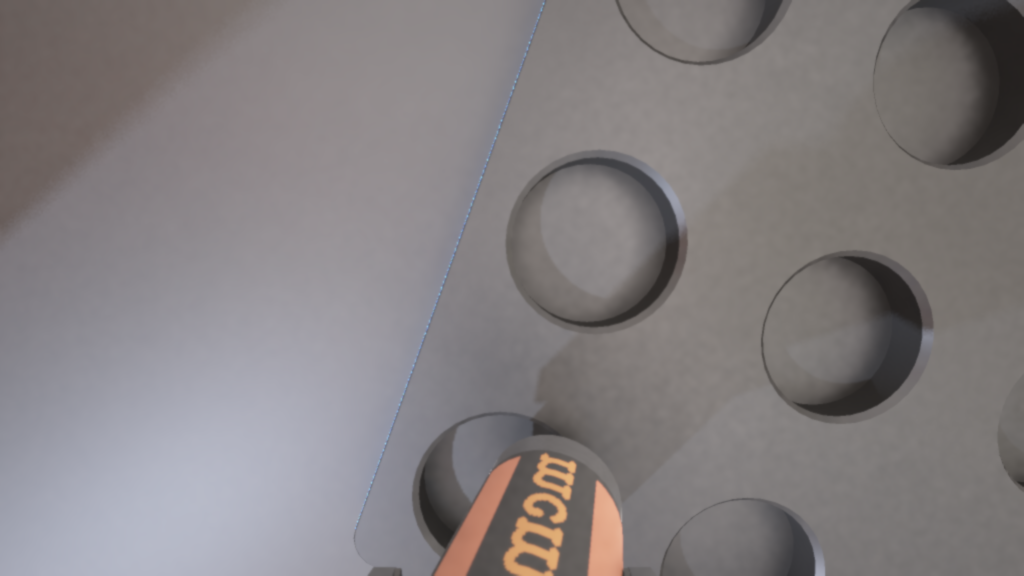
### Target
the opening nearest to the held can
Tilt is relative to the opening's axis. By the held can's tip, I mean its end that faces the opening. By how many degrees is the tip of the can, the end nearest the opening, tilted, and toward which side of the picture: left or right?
16° to the right

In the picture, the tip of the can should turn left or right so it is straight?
left

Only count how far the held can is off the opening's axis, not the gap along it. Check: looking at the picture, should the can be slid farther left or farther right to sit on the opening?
Farther left

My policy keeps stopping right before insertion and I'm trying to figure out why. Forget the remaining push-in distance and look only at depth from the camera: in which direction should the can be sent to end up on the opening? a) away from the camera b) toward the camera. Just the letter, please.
a
